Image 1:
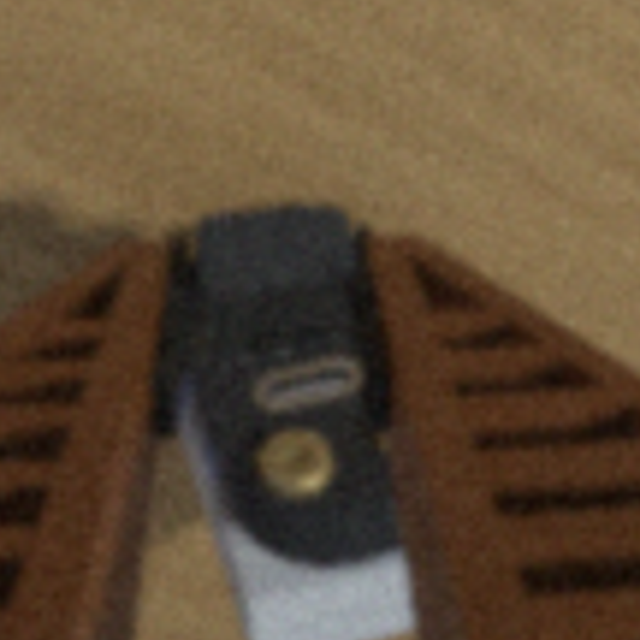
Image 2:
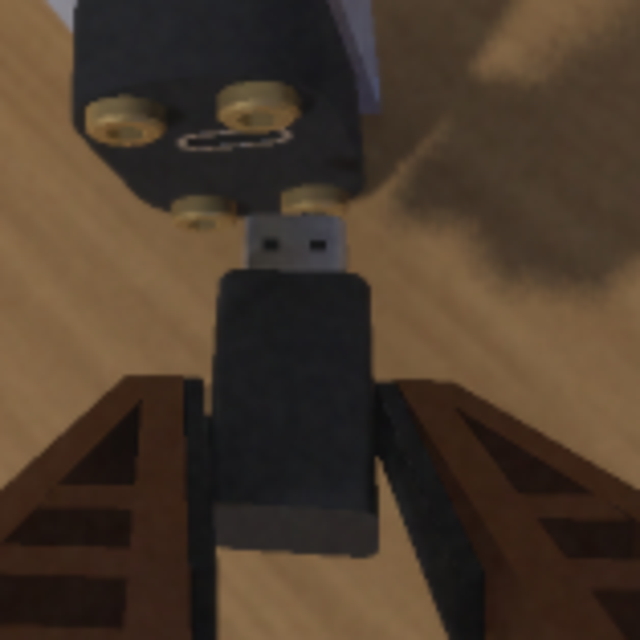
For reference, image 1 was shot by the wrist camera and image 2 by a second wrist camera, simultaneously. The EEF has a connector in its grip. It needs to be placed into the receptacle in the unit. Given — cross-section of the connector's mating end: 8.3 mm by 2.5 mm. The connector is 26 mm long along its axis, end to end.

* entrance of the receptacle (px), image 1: [308, 384]
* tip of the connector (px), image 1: [254, 344]
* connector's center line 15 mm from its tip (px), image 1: [266, 292]
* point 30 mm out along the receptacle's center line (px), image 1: [299, 159]
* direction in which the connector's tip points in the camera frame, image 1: [-0.07, 0.51, 0.86]
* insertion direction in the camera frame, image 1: [0.04, 0.80, 0.60]
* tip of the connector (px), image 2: [295, 222]
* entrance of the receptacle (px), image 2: [234, 138]
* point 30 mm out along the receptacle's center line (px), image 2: [251, 522]
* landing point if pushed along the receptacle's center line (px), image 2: [289, 134]
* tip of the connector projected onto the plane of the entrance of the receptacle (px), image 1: [258, 394]

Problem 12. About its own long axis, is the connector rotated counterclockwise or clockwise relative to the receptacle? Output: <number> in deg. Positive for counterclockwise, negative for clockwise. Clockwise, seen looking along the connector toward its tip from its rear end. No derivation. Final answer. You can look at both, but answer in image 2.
-9

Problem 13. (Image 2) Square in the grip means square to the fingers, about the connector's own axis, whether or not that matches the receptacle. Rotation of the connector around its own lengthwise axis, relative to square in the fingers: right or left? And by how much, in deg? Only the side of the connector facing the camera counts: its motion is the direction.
5 degrees left

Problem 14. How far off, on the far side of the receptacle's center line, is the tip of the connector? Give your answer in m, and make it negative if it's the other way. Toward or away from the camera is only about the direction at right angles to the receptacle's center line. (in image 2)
-0.0005

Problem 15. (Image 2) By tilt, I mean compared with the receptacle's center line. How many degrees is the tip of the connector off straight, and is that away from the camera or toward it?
22°, away from the camera

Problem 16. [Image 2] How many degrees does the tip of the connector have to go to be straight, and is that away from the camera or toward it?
22°, toward the camera

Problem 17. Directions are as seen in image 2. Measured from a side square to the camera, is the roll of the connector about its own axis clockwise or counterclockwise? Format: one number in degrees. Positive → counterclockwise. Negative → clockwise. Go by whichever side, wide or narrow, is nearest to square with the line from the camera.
2

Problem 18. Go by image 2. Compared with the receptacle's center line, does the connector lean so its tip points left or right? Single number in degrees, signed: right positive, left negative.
4

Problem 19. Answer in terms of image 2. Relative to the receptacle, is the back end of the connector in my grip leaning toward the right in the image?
No

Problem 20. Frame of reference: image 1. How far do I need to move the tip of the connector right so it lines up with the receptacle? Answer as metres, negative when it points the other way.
0.0046

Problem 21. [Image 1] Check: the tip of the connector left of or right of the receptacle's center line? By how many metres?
0.0046 m left
